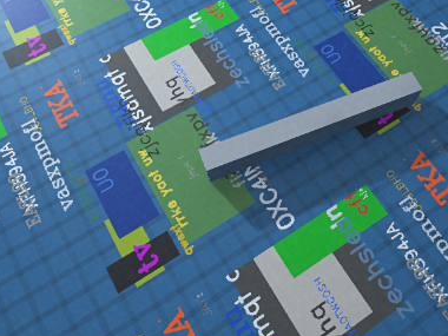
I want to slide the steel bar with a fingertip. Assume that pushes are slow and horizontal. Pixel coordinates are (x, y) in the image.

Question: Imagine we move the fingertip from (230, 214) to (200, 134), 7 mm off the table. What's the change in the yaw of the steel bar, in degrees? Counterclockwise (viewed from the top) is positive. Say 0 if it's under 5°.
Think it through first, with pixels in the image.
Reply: In the image, it goes mostly up.
The center of mass is at (313, 125).
The push's line passes left of the center of mass.
Pushing up, left of the center of mass, turns it clockwise.
Answer: -22
